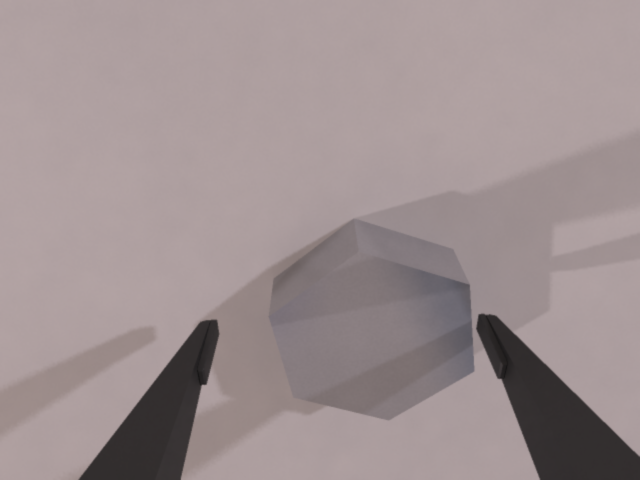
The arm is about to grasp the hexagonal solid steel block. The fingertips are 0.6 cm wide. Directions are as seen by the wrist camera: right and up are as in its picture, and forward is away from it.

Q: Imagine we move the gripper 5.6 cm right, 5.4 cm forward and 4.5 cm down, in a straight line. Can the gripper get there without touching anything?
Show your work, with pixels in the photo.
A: Path of the gripper's tip: [347, 323] to [476, 410]
Height above the table: 1.8 cm to -0.6 cm
After 3.3 cm, a finger hits the hexagonal solid steel block at [288, 380].
Answer: No.
